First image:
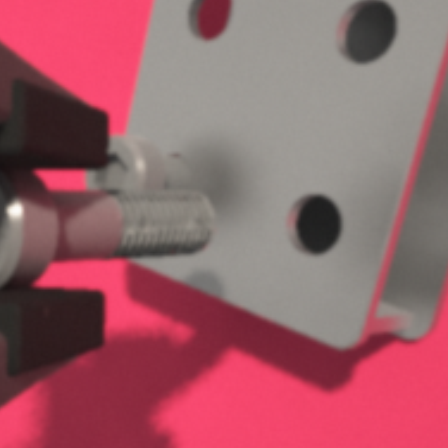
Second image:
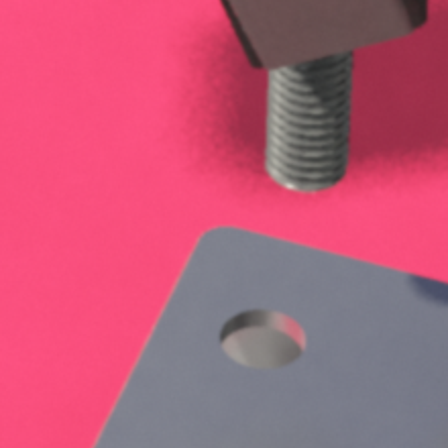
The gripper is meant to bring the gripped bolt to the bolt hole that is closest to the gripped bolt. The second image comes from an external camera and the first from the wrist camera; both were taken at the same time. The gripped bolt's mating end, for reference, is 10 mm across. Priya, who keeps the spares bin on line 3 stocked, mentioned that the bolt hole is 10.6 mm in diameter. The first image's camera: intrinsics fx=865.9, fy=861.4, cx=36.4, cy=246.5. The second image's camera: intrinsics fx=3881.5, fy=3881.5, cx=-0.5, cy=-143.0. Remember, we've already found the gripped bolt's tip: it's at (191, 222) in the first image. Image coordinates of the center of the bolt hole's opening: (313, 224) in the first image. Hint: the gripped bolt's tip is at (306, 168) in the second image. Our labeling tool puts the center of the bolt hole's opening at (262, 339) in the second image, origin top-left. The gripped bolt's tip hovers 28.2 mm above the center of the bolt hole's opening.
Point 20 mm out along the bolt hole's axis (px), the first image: (243, 222)
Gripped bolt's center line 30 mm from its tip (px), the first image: (48, 226)
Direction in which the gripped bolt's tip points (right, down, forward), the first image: [0.73, -0.04, 0.68]
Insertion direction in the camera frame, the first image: [0.76, 0.00, 0.66]
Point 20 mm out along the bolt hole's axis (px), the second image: (272, 218)
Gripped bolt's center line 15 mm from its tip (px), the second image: (310, 68)
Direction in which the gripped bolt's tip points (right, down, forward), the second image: [0.01, 0.83, 0.56]
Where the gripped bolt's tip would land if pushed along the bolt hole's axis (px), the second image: (292, 340)
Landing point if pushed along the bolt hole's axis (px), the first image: (294, 225)
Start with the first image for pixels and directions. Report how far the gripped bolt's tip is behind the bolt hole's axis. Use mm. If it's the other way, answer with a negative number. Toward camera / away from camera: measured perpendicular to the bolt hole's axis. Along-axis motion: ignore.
4
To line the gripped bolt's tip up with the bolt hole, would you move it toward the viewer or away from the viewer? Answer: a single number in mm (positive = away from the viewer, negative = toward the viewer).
-4
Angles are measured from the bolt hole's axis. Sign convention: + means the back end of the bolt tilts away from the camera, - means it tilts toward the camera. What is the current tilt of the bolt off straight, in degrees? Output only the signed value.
-1.9
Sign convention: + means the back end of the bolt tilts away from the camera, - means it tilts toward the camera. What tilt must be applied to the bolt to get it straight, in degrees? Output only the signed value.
+1.9
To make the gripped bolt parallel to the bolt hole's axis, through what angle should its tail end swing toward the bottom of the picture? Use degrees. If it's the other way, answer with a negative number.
-2.0
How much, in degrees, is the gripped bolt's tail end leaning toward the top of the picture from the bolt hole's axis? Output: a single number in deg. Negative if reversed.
-2.0
